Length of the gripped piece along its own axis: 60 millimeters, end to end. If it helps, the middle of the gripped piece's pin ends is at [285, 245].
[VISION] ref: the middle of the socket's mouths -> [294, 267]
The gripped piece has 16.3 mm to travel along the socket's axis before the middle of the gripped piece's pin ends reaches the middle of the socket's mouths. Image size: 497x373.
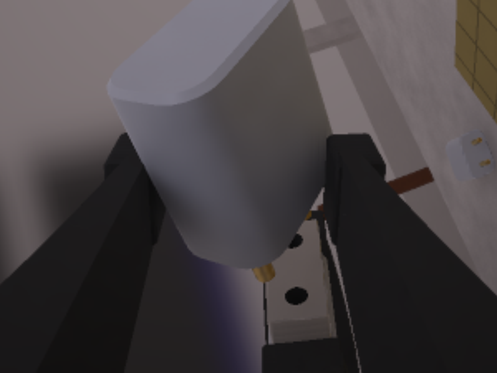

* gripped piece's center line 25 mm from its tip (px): [255, 171]
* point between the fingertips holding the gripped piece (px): [244, 175]
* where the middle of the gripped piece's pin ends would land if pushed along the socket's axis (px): [292, 284]
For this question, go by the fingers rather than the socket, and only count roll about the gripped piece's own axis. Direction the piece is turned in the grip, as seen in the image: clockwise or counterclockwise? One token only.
clockwise
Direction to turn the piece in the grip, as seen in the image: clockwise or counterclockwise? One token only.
counterclockwise
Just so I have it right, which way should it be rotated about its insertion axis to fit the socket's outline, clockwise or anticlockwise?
Anticlockwise
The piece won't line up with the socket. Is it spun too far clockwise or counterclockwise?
It's spun 30° too far clockwise.
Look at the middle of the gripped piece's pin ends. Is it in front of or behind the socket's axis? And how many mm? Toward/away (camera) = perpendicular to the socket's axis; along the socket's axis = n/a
5.8 mm in front
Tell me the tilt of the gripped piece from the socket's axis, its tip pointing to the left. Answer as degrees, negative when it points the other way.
-8
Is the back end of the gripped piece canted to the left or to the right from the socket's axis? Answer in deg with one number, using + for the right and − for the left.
-8
